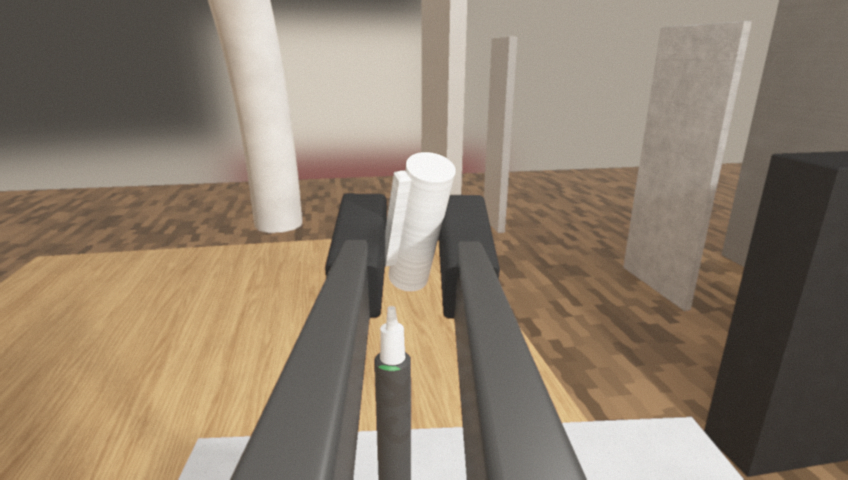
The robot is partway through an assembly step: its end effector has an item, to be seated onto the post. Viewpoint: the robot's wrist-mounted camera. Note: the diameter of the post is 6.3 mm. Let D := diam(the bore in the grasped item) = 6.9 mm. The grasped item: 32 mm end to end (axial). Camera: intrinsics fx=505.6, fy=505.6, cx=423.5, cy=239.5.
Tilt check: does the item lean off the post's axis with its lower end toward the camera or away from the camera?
Away
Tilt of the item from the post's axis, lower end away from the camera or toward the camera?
Away
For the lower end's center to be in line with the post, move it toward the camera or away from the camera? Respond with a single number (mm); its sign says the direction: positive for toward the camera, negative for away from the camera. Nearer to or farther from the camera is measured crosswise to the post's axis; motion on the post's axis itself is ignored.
1
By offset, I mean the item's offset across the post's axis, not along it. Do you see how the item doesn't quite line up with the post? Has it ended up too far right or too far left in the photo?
It's ended up too far right.
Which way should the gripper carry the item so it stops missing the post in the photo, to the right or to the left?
It should carry it to the left.
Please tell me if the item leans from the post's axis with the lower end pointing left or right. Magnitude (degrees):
8° left
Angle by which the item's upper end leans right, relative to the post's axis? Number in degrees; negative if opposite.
8
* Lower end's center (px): (408, 276)
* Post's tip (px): (391, 308)
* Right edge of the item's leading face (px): (427, 278)
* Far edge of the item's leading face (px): (408, 262)
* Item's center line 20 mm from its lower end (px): (421, 214)
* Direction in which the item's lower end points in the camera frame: [-0.16, 0.72, 0.68]
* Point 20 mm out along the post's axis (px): (390, 231)
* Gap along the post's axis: 8 mm
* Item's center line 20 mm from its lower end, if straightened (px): (407, 196)
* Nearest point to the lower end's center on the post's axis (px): (391, 277)
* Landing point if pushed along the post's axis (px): (408, 306)
